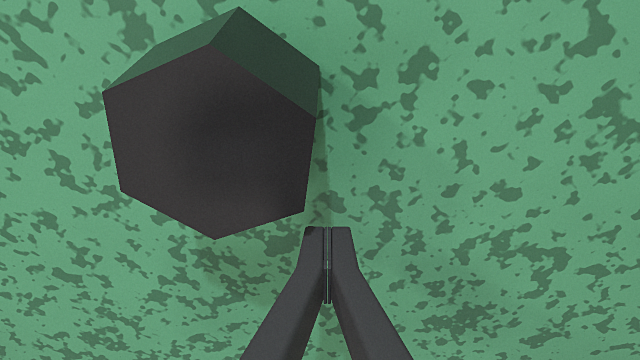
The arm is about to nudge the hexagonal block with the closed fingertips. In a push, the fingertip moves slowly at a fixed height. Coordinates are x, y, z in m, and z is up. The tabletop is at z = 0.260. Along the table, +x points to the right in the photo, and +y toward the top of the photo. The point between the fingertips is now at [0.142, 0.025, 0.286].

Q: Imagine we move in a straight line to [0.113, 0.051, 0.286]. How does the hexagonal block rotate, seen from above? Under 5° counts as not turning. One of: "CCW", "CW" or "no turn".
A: CW

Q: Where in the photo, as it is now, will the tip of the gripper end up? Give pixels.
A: [238, 183]

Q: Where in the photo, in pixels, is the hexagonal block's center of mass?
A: [226, 124]

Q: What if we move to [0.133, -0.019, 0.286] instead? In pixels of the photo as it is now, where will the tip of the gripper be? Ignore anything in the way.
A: [303, 321]

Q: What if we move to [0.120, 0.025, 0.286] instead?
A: [263, 243]

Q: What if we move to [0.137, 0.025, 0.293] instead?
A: [312, 258]

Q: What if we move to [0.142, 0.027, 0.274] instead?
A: [327, 218]

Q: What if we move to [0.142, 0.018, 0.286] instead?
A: [327, 258]

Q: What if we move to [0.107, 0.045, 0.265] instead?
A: [233, 165]
